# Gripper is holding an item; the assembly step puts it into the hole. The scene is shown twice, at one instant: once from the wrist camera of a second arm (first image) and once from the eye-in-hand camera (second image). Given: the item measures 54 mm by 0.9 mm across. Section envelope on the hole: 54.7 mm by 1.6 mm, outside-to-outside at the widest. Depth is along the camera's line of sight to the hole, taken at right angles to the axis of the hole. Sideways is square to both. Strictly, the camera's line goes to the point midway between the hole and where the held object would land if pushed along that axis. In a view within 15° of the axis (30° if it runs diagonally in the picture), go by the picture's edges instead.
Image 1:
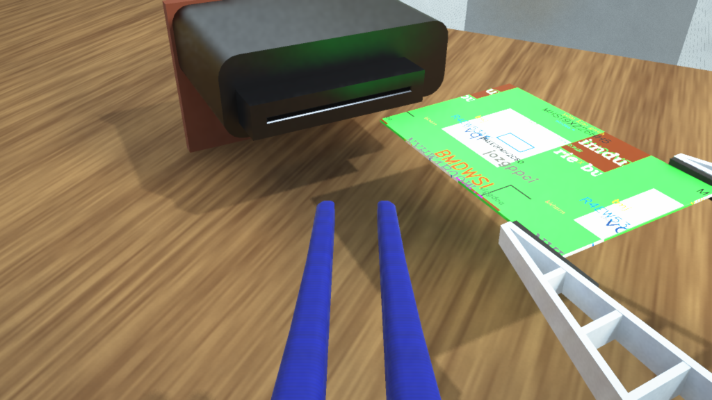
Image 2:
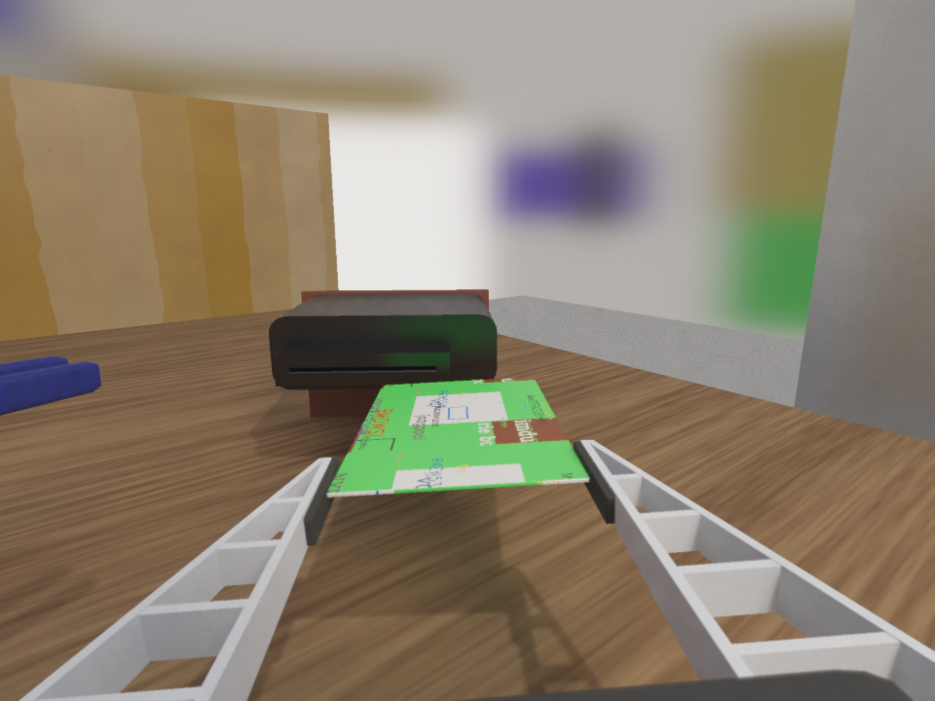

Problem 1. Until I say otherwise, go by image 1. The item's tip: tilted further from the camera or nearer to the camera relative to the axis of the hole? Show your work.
Tip at (447, 101)
50 mm back along its center line: (544, 161)
If it were straight, that would be at (546, 167)
The difference has a component of 5.4 px nearer to the camera
At about 2.03 px/mm, that's 5.4 / 2.03 = 2.7 mm
Its back end leans asin(2.7 / 50) = 3° that way, so its tip points further from the camera
Answer: Further
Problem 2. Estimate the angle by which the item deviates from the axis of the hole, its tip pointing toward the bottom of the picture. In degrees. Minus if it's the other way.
1
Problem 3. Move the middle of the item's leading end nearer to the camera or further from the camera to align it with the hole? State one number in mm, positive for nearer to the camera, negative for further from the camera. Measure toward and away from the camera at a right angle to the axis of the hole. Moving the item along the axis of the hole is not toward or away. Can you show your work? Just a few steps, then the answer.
Image 1: tip at (447, 101), hole at (343, 103)
Image 2: tip at (458, 382), hole at (362, 369)
Let g be the gap along the axis, d the offset away from image 1's camera, and s the offset downward in image 1
s ≈ -22.0 mm
In image 1 it looks 27.4 mm out along the axis: 0.6 g + 0.8 d + 0.07 s = 27.4
In image 2 it looks 32.3 mm across the axis (right is positive): 0.97 d - 0.23 s = 32.3
Solving: g = 10.8 mm, d = 28.1 mm
Answer: 28.1
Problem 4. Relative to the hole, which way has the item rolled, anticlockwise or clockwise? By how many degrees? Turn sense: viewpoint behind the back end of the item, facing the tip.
3 deg anticlockwise
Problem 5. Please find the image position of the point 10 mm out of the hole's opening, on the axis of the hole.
(356, 115)
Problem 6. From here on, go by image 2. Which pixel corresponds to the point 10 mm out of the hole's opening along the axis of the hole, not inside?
(358, 377)
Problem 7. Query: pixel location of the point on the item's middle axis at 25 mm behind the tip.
(458, 402)
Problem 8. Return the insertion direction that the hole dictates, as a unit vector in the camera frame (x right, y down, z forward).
[-0.04, -0.24, 0.97]
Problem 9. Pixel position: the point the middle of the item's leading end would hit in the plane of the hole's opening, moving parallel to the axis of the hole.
(457, 373)
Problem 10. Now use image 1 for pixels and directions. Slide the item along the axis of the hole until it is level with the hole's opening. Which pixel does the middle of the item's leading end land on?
(429, 89)
